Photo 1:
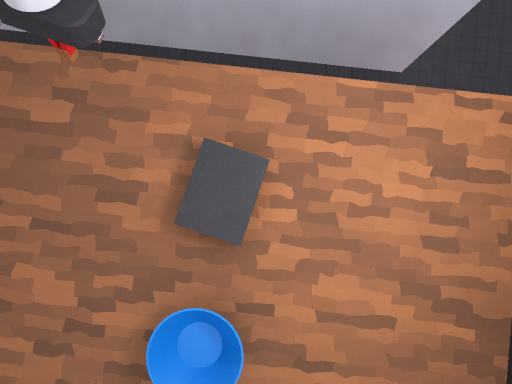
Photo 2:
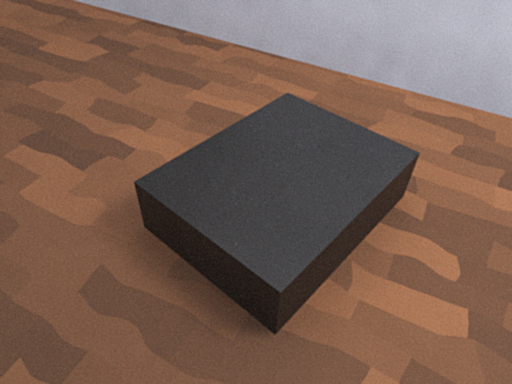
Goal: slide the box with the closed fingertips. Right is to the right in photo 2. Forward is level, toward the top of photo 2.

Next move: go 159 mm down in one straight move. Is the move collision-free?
Yes.
